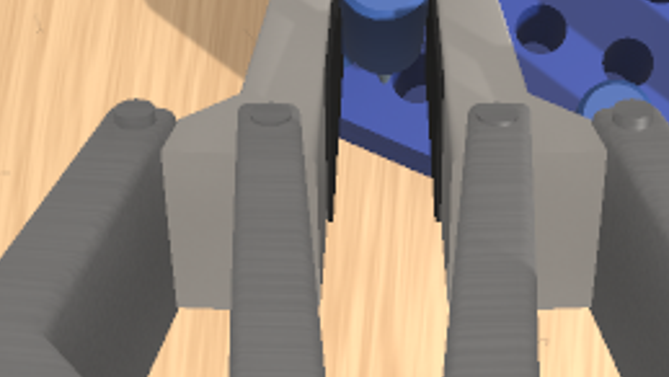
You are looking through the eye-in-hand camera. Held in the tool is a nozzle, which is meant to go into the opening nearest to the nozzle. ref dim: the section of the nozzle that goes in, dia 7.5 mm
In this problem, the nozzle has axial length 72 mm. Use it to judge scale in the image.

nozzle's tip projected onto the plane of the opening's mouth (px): (386, 86)
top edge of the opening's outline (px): (417, 52)
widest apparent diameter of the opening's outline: 52 px
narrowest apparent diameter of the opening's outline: 50 px

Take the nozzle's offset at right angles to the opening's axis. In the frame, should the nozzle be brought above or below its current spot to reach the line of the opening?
Above
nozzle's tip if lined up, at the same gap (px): (416, 70)

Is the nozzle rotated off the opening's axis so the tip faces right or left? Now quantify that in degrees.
left, 4 degrees
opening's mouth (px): (417, 77)
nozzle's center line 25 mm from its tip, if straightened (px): (374, 51)

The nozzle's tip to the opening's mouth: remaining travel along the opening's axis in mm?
Hard to tell when looking along the axis: probably 0 to 20 mm. A look from the side would settle it.
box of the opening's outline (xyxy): [391, 52, 443, 103]
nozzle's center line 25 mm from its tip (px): (384, 50)
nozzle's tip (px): (384, 80)
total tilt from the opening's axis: 4 degrees
